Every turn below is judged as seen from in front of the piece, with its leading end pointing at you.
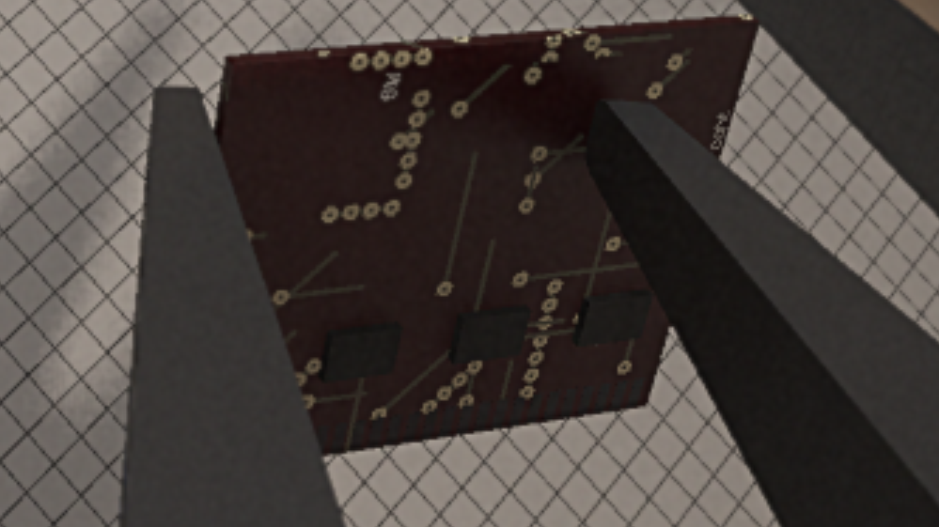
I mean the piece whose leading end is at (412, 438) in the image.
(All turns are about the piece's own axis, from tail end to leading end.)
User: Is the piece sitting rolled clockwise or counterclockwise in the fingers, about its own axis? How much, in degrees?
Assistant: clockwise, 17.4 deg

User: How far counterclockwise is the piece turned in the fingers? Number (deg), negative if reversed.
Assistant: -17.4

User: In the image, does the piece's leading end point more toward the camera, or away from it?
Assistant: away
